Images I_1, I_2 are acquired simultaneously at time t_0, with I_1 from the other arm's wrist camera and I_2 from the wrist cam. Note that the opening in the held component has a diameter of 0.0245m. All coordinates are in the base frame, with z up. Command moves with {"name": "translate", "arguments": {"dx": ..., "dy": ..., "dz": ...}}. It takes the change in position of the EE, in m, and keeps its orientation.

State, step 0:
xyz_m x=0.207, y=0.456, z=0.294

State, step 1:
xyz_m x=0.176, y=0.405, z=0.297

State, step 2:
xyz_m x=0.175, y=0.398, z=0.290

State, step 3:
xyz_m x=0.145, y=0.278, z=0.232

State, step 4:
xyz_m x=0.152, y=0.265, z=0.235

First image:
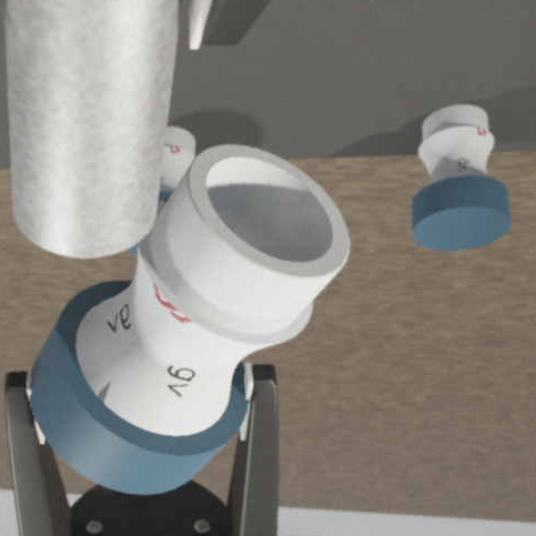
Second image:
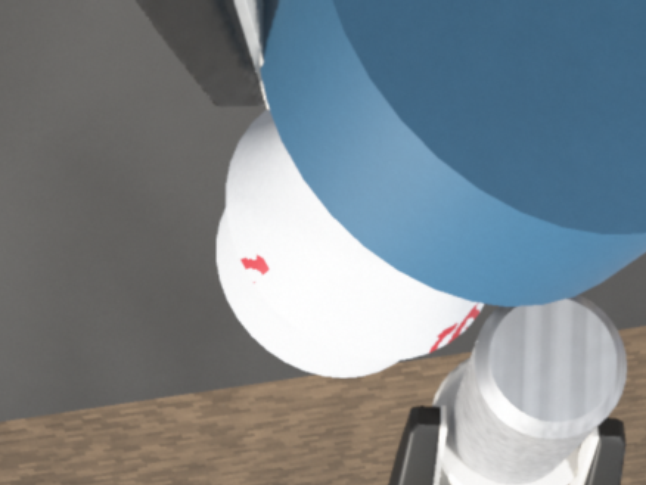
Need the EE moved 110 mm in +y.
{"name": "translate", "arguments": {"dx": 0.000, "dy": 0.110, "dz": 0.000}}
